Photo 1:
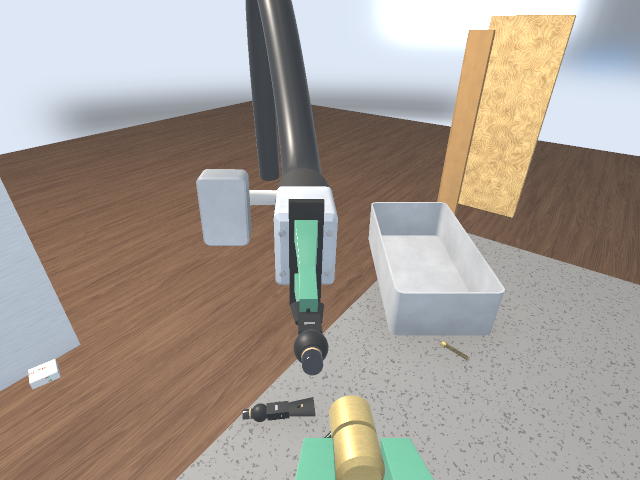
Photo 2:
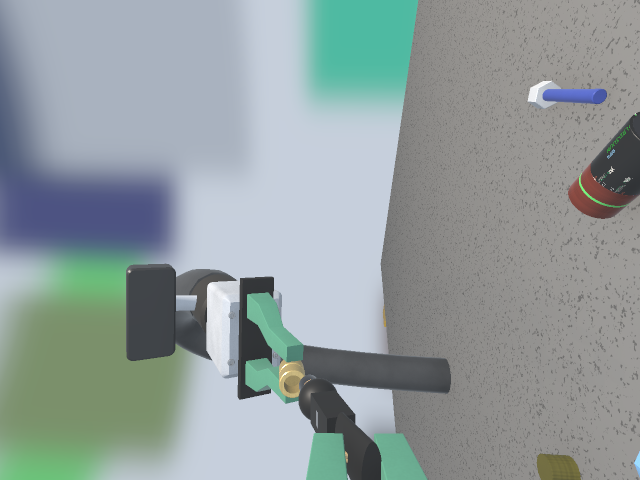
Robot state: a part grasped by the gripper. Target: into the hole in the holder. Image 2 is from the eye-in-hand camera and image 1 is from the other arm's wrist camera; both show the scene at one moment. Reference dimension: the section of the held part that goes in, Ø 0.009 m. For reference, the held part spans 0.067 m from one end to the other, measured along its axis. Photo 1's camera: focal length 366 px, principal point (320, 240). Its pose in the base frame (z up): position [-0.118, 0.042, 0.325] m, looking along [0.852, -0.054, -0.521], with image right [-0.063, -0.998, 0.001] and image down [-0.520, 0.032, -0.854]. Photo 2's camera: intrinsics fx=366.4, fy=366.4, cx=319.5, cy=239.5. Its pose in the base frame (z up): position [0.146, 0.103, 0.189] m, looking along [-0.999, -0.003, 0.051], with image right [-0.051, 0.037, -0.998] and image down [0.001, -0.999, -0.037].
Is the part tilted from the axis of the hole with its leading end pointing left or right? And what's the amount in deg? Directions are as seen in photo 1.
1 degree right

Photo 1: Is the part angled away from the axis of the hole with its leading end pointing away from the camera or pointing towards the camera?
towards

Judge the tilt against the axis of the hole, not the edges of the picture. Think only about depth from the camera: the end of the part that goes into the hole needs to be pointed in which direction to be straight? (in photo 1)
Away from the camera

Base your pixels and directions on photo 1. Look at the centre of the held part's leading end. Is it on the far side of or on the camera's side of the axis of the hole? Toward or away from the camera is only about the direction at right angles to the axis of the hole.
far side

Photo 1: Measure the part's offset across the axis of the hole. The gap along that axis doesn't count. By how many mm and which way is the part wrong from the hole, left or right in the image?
11.9 mm left
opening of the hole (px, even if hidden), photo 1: (349, 410)
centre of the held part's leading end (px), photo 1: (312, 366)
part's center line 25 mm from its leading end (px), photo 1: (310, 338)
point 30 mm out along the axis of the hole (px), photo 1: (339, 353)
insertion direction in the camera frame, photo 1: [0.06, 0.37, -0.93]
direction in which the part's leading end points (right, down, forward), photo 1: [0.07, 0.21, -0.98]
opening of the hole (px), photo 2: (293, 384)
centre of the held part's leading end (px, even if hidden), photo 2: (308, 384)
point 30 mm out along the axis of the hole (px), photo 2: (296, 411)
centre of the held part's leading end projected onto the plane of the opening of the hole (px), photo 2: (303, 362)
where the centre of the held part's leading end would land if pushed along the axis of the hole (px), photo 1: (316, 423)
